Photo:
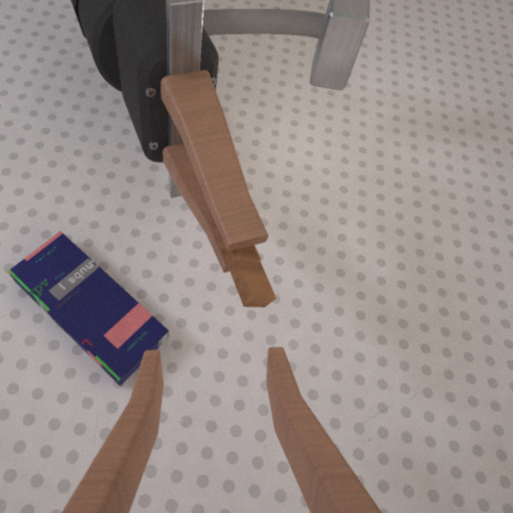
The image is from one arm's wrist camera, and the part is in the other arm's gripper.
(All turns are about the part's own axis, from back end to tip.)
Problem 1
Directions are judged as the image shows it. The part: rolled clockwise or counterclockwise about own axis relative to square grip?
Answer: Clockwise
